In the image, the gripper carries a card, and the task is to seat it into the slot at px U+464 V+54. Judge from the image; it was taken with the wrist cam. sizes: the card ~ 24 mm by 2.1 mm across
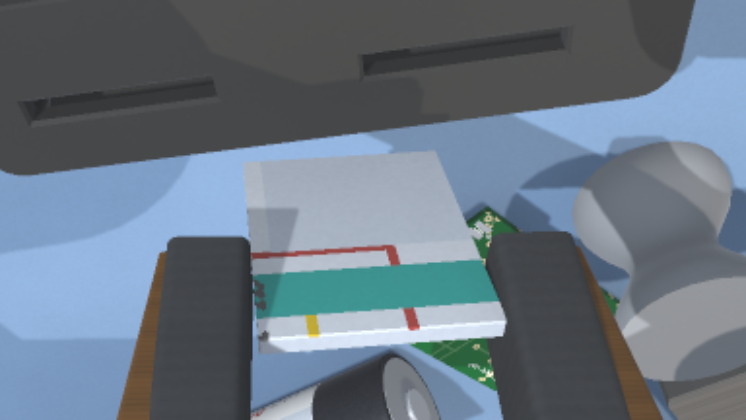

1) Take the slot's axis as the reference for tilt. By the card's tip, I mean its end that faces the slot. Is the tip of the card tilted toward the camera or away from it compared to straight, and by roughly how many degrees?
Away from the camera, 8°
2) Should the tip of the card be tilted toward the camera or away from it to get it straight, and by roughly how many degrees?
Toward the camera, 8°
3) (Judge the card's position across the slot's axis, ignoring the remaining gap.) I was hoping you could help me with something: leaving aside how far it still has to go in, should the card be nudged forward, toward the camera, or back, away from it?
forward
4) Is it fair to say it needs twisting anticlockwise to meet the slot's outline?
Yes
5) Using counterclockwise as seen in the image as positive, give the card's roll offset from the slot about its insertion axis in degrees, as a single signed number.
-8
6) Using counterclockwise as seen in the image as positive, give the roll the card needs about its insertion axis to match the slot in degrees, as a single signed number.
8
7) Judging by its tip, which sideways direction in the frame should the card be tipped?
Right
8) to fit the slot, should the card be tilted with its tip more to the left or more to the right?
right
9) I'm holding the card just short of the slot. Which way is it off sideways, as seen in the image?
Left.
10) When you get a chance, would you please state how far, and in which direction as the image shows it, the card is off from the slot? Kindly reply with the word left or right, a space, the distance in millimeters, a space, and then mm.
left 17.2 mm
